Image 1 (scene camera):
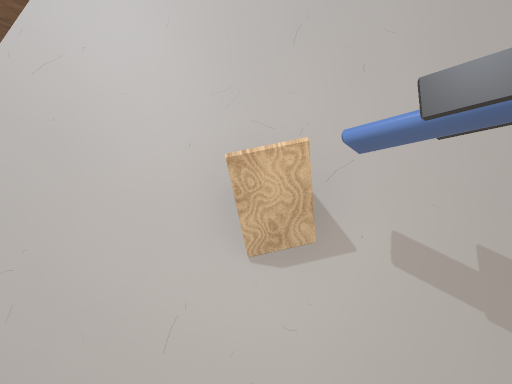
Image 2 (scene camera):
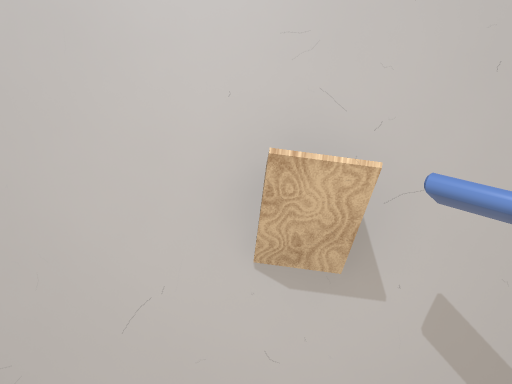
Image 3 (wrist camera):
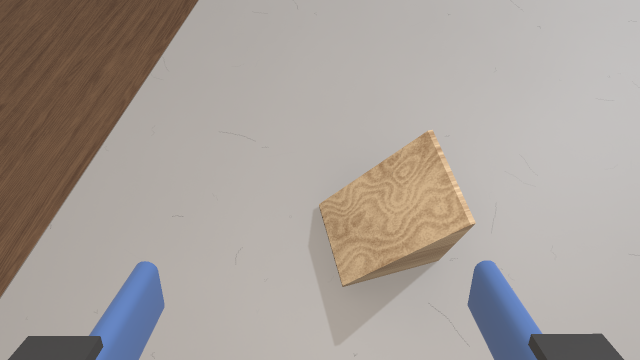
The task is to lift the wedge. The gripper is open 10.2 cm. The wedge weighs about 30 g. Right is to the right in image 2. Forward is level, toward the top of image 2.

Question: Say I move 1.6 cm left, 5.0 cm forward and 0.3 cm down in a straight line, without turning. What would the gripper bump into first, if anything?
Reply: Nothing
